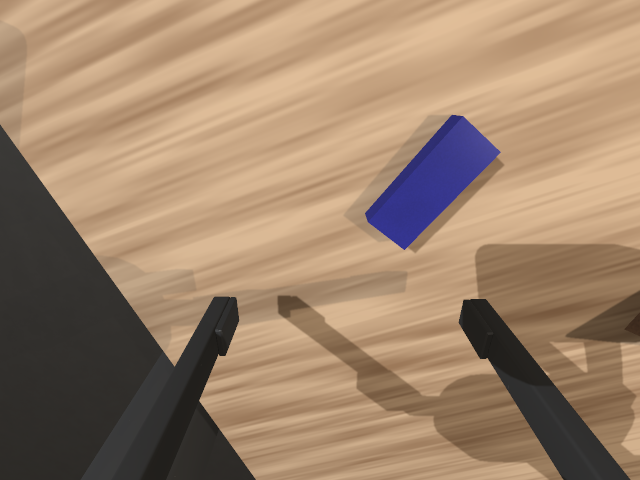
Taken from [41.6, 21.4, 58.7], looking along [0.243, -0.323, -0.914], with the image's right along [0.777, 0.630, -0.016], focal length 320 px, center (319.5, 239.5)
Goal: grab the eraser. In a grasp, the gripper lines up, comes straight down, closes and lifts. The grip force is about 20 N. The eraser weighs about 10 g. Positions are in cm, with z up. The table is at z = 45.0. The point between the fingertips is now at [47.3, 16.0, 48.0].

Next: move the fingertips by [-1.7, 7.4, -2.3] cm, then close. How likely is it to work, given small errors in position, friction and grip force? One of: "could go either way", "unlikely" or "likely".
unlikely

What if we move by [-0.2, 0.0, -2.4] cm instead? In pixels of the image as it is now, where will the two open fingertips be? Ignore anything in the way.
[247, 275] and [438, 277]

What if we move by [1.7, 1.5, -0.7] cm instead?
[295, 297] and [508, 299]

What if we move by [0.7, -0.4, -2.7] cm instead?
[258, 288] and [441, 290]

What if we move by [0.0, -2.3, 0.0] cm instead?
[209, 342] and [419, 344]

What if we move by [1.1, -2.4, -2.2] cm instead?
[241, 324] and [422, 326]
